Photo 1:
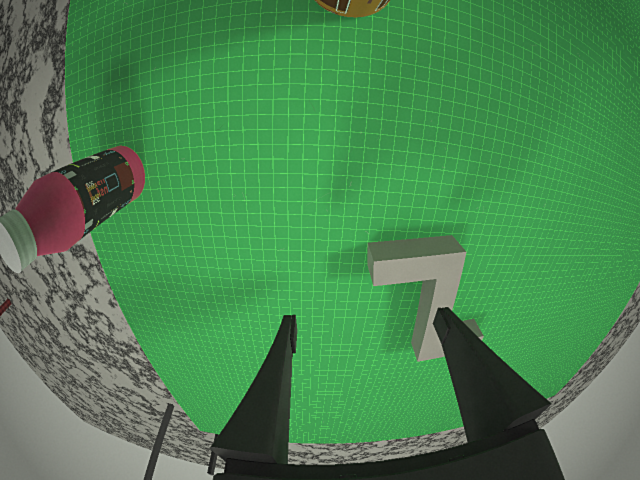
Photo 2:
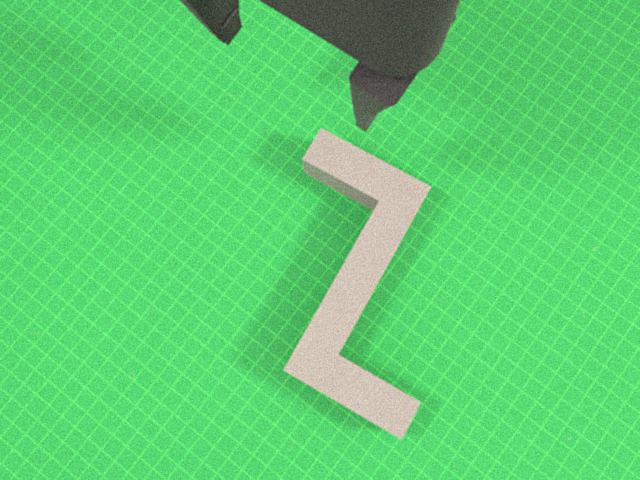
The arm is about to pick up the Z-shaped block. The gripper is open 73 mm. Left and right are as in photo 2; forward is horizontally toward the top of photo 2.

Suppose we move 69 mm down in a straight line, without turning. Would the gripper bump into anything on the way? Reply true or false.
true
